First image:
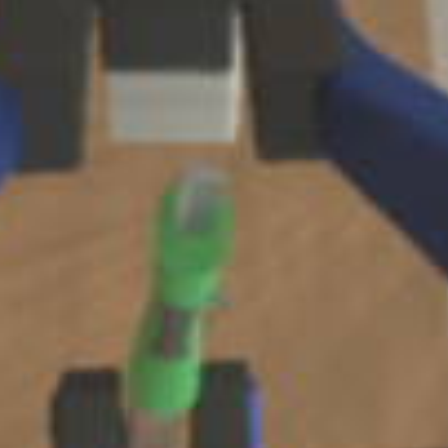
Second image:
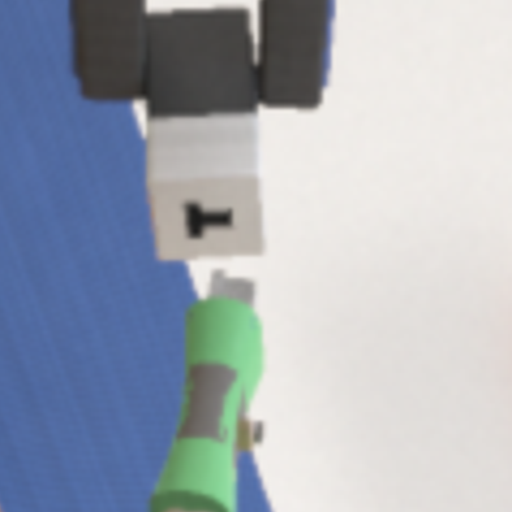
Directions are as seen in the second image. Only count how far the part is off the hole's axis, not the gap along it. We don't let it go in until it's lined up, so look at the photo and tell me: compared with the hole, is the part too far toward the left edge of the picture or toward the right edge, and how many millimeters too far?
Toward the right edge, 2.6 mm
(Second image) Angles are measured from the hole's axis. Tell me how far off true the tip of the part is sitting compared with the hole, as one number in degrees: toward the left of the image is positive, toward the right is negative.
-10°
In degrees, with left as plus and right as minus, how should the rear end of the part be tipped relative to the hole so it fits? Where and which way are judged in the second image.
-10°
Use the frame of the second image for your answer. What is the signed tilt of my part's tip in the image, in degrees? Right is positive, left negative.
10°
